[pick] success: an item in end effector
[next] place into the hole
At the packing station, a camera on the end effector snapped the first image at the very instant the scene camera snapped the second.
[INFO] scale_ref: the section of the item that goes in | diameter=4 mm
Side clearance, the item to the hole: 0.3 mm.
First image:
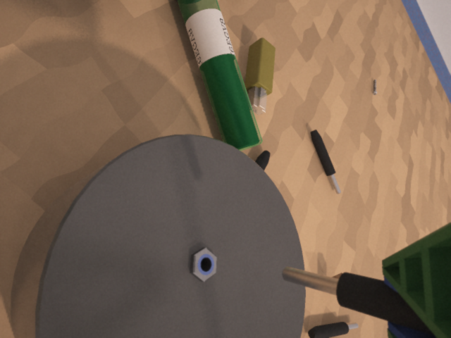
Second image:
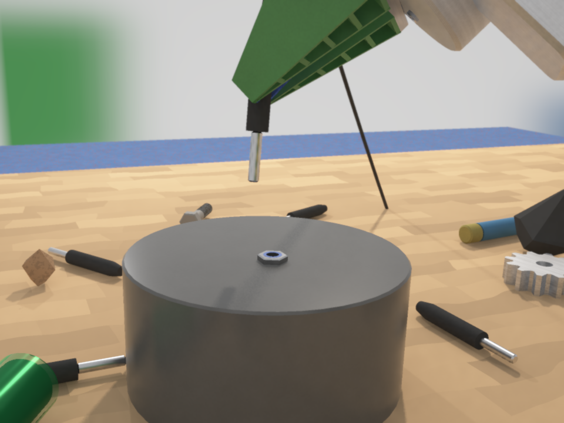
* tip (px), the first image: (285, 273)
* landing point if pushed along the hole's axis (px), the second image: (252, 247)
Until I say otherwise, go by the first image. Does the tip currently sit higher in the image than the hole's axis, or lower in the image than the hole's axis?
lower
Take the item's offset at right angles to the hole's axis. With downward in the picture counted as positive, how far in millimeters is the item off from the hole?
+2 mm
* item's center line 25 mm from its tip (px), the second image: (258, 111)
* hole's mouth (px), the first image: (206, 264)
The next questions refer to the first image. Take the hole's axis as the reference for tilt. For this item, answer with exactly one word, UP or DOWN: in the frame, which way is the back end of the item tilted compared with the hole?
DOWN
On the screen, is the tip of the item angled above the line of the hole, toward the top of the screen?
Yes
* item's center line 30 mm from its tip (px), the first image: (398, 303)
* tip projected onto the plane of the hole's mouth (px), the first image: (229, 270)
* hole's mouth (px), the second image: (272, 254)
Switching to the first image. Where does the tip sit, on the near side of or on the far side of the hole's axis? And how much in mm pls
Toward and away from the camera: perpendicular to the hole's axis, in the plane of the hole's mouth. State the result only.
far side, 10 mm
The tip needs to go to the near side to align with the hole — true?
yes
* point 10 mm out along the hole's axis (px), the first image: (225, 265)
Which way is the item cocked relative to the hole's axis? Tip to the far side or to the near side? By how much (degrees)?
near side, 2.6°
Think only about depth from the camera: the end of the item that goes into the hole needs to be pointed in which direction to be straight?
Away from the camera
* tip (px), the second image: (253, 182)
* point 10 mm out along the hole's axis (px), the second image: (273, 227)
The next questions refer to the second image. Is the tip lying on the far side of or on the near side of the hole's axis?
far side
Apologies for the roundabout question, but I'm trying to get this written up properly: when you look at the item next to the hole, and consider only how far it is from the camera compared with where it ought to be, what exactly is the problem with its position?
It's too far from the camera
